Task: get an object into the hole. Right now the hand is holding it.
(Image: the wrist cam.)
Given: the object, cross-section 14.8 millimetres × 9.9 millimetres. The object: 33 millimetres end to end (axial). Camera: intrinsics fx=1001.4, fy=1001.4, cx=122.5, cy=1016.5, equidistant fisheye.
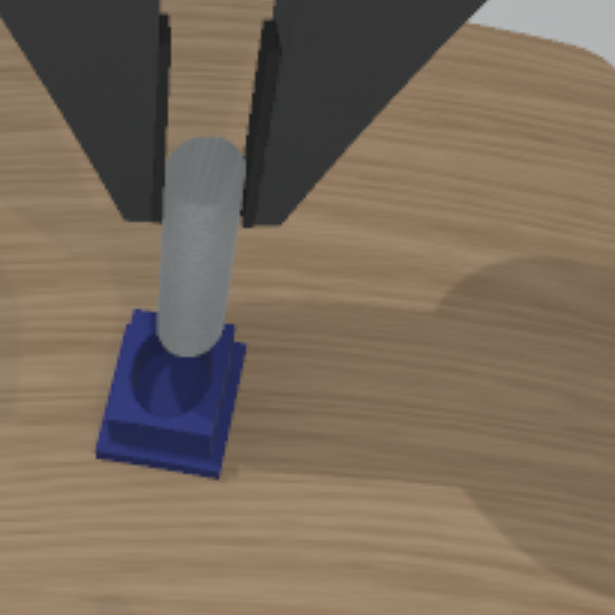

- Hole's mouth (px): (172, 370)
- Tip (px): (190, 321)
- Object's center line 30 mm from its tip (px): (204, 183)
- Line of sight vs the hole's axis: 29 degrees
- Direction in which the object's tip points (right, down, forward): [0.00, 0.00, 1.00]
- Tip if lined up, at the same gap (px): (171, 360)
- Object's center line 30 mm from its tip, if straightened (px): (193, 206)
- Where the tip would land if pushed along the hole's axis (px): (190, 331)

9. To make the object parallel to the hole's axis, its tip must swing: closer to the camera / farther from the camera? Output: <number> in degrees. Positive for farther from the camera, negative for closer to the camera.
8

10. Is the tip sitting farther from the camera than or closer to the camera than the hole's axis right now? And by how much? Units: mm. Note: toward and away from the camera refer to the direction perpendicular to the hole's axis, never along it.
Farther, 7.3 mm

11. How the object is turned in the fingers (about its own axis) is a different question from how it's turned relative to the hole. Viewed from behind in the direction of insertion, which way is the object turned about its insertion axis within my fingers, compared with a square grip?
Clockwise

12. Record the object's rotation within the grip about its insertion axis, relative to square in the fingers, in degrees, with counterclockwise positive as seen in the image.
-12°

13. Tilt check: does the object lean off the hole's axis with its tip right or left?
Left

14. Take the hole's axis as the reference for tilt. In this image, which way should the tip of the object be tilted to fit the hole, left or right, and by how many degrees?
Right, 3 degrees

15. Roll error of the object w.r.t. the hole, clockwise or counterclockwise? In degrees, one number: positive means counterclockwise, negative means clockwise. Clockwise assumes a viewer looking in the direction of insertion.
0
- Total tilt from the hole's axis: 9 degrees
